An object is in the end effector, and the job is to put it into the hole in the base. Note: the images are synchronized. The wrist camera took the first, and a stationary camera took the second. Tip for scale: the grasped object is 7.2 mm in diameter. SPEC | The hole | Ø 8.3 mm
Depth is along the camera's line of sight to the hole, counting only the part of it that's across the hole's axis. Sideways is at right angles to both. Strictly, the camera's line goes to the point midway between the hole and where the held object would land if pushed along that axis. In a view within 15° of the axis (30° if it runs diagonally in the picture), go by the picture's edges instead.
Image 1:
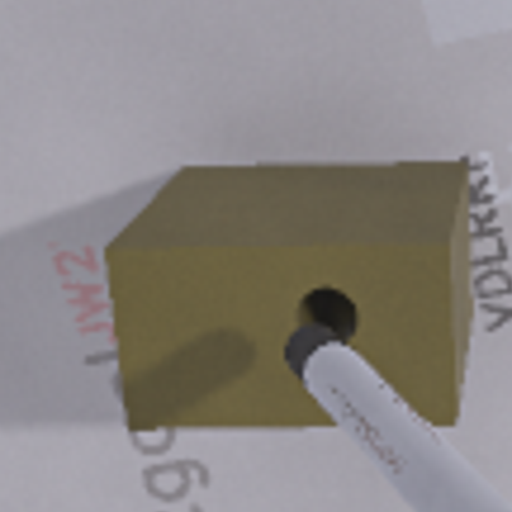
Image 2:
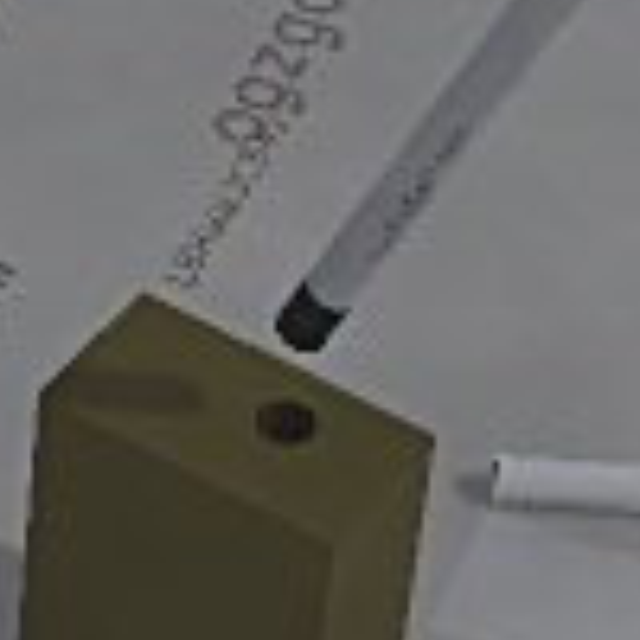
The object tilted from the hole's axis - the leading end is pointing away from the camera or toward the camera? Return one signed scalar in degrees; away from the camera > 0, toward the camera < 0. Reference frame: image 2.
8.7
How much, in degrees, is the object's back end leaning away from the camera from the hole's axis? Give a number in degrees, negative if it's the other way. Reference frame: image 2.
-8.7
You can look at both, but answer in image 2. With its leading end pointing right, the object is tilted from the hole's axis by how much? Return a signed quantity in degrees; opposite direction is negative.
-19.3
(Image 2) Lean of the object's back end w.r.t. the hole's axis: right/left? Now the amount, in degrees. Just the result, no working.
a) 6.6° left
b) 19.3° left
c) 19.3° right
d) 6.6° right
c
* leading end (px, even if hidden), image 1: (311, 349)
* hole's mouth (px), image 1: (327, 317)
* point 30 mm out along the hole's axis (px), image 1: (297, 389)
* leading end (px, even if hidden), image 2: (297, 333)
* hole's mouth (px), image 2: (286, 422)
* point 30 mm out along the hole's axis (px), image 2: (307, 253)
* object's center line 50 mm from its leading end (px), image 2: (462, 113)
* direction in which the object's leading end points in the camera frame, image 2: [-0.31, 0.58, 0.75]
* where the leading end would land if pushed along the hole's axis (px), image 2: (286, 419)
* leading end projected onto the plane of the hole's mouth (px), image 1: (325, 314)
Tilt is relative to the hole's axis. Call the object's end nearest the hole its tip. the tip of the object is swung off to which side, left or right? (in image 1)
left
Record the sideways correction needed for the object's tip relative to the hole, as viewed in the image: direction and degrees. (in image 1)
Right, 18.3°
